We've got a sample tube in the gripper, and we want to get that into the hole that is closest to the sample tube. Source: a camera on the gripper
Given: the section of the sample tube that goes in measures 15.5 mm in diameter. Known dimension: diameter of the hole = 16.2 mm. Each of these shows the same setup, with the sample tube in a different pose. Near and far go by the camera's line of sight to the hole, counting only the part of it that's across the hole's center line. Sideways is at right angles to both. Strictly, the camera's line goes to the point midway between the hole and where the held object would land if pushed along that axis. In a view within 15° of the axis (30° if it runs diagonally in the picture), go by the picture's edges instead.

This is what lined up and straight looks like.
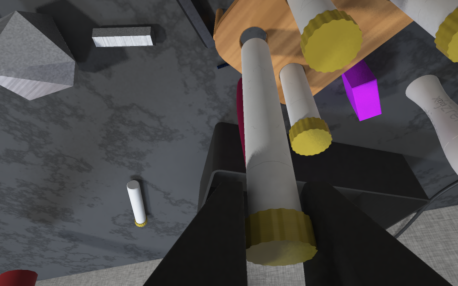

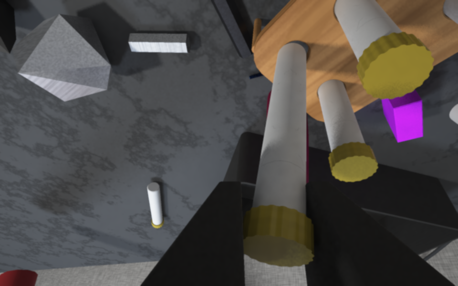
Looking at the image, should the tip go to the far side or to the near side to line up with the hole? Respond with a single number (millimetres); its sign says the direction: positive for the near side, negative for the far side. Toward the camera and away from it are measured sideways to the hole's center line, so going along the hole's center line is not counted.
-0.6

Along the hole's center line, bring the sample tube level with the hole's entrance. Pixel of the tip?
[291, 55]

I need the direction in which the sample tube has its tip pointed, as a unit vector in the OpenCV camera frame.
[0.20, -0.71, 0.68]

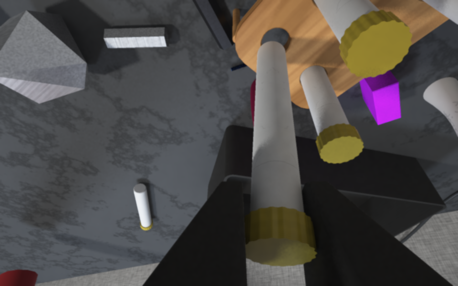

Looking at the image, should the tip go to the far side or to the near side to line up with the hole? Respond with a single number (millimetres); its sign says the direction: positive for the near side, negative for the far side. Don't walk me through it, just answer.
3.0

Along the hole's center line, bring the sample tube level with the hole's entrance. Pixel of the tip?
[270, 49]

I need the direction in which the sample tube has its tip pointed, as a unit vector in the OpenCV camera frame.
[0.09, -0.72, 0.69]

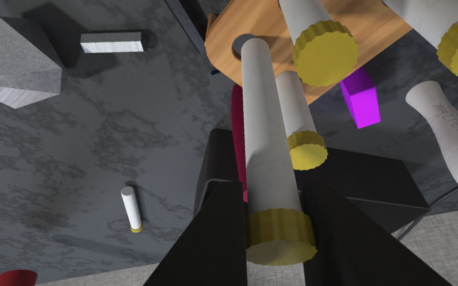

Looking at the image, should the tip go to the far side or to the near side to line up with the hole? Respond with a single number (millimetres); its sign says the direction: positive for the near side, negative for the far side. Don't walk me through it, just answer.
0.9

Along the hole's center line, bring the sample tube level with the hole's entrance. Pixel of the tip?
[254, 49]

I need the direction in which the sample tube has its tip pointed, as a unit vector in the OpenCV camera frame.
[0.00, -0.74, 0.67]

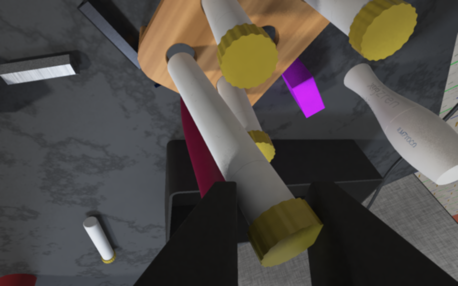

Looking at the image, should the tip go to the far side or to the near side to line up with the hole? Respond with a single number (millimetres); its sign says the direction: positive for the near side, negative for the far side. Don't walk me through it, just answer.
2.1

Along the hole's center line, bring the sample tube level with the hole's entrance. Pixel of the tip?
[180, 61]

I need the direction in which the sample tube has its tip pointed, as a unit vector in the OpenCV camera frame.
[-0.41, -0.64, 0.65]

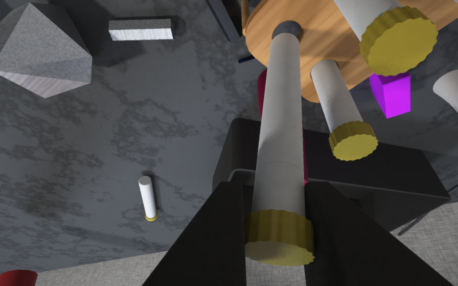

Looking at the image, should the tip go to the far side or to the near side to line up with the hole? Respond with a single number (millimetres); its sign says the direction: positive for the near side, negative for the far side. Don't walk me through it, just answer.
2.1

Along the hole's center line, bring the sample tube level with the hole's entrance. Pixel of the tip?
[283, 41]

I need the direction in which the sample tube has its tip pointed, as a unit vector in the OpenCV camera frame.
[0.15, -0.75, 0.64]

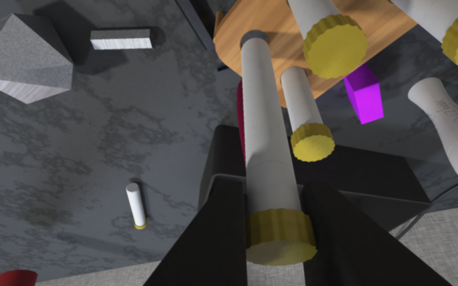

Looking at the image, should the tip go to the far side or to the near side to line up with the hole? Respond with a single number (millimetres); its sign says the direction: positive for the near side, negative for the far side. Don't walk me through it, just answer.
-0.1

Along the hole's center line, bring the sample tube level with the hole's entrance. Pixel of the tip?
[254, 44]

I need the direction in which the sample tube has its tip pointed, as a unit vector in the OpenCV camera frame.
[0.00, -0.74, 0.67]

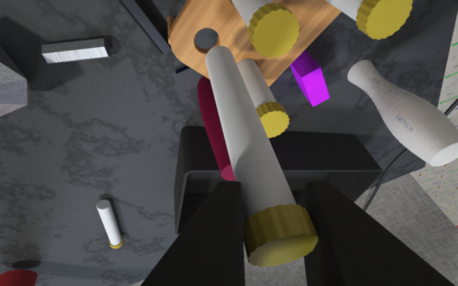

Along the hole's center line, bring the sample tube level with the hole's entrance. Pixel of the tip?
[212, 39]

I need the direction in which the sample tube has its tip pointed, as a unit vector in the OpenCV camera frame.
[-0.19, -0.70, 0.69]
